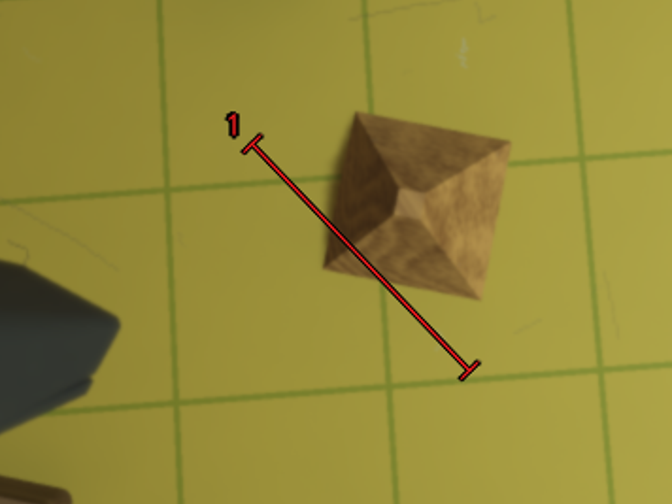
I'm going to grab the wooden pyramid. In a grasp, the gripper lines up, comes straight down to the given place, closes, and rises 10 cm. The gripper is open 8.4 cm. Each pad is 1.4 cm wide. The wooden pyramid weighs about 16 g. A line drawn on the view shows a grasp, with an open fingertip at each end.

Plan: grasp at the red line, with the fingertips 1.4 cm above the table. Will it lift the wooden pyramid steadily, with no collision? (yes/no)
no
